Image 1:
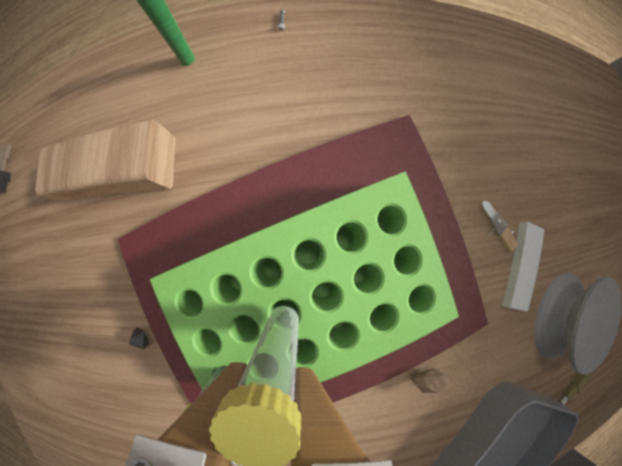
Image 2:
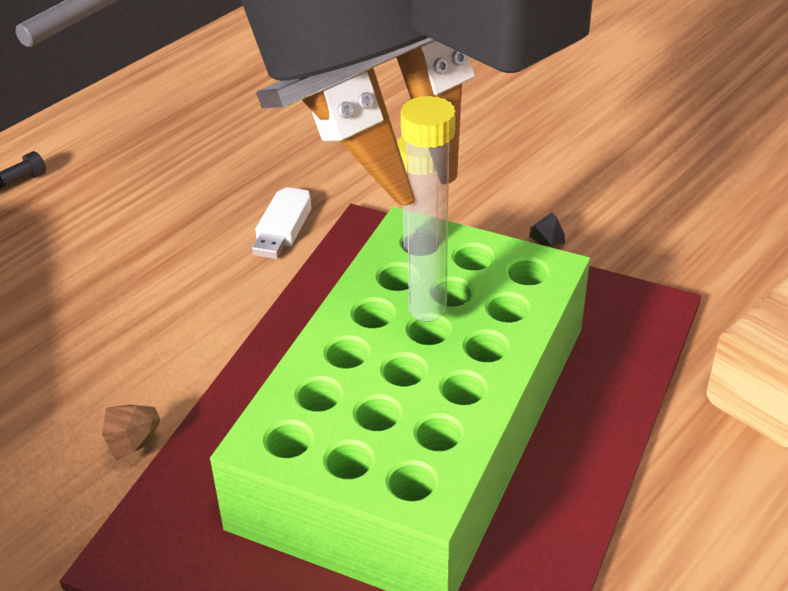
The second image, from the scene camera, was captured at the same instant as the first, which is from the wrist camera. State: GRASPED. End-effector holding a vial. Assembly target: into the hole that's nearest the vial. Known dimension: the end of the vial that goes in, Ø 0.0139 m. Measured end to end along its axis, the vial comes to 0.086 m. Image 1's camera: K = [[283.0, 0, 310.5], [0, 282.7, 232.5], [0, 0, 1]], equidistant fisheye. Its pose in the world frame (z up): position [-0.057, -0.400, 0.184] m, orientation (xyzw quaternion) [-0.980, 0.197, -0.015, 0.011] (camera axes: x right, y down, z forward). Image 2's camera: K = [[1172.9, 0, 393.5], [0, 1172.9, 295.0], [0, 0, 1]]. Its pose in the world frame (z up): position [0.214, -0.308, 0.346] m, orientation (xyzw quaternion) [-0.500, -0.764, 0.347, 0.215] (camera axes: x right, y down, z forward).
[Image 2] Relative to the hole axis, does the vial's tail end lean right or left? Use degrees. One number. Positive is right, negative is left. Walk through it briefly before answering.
Leading end at (427, 310)
50 mm back along its center line: (427, 201)
If it were straight, that would be at (427, 201)
The difference has a component of 0.0 px left
At about 2.95 px/mm, that's 0.0 / 2.95 = 0.0 mm
Its tail end leans asin(0.0 / 50) = 0° that way
Answer: 0

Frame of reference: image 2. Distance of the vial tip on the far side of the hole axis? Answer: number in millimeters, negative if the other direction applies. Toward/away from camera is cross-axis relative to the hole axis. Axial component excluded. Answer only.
0.1
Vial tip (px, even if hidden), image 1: (283, 319)
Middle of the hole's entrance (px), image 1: (284, 314)
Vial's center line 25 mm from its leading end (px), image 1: (279, 337)
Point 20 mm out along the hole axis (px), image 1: (281, 325)
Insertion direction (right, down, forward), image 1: [-0.02, 0.03, 1.00]
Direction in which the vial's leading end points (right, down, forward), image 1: [-0.02, 0.03, 1.00]
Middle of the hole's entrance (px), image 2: (428, 328)
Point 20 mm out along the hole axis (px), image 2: (428, 288)
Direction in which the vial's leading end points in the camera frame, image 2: [0.02, 0.75, 0.67]
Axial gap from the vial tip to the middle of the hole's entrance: 9.4 mm
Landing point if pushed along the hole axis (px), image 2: (427, 328)
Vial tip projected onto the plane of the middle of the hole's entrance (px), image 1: (285, 314)

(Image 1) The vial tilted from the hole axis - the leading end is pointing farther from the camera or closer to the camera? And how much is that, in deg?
0°

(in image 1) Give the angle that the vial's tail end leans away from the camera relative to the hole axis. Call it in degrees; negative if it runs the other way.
0

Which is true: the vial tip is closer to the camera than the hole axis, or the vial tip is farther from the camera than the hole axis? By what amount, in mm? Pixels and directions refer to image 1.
0.3 mm farther
